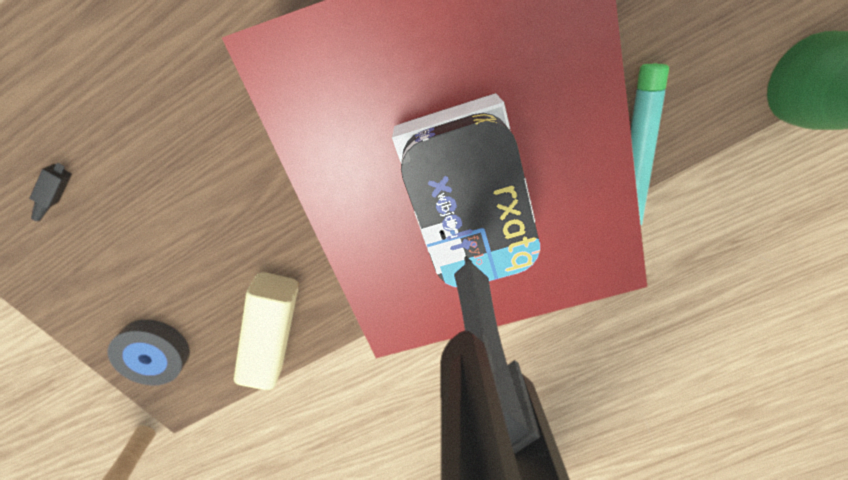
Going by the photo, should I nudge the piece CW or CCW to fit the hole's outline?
Nudge it 28° CW.
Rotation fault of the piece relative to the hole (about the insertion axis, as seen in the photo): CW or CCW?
CCW
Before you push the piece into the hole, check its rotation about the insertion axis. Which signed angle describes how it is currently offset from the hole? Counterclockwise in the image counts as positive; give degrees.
+28°
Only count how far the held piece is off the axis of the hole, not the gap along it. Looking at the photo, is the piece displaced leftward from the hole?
No
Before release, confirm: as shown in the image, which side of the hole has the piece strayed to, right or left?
Right
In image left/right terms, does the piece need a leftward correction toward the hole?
Yes
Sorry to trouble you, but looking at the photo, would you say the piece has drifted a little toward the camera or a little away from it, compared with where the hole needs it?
away
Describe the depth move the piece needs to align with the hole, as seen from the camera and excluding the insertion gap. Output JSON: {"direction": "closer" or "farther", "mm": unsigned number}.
{"direction": "closer", "mm": 5.6}
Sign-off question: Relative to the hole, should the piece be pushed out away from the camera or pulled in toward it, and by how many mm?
In toward the camera, 5.6 mm
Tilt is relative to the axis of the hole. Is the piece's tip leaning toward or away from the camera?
It's leaning away from the camera.
